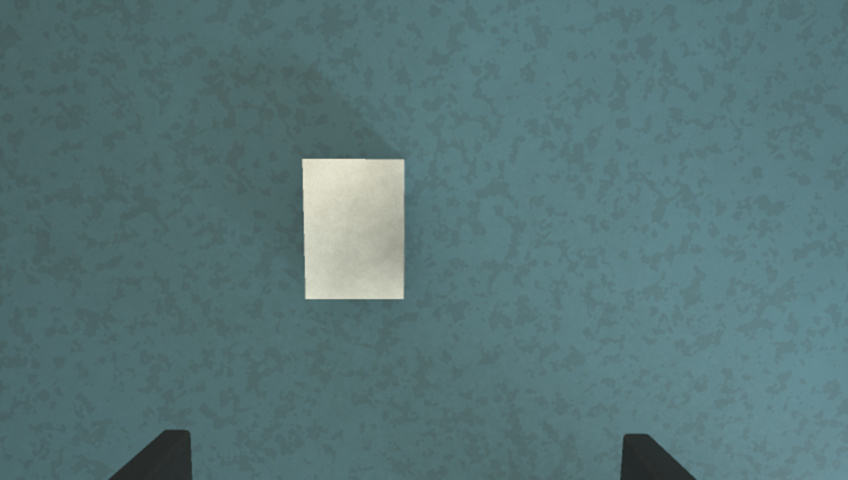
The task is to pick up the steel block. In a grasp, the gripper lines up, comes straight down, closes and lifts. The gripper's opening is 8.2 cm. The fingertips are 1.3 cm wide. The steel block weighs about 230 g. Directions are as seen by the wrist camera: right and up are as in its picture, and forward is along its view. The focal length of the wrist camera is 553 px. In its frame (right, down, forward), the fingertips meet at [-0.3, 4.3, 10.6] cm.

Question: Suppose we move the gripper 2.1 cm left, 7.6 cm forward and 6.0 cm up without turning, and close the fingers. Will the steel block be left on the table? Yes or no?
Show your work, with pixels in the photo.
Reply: Open fingertips: [226, 185] and [476, 190]
Their height above the table: 1.0 cm
Way in: clear.
The fingers overlap it by 1.1 cm from their tips.
Width at the pads: 3.0 cm
Once gripped, the pads press on it head-on.
Weight: about 230 g
Center of mass: [357, 226], 1.3 cm horizontally from the middle of where it's gripped
The pads can hold that.
Answer: No

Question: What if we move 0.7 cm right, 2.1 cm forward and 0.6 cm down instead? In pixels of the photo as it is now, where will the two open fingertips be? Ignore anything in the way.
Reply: [261, 452] and [619, 454]
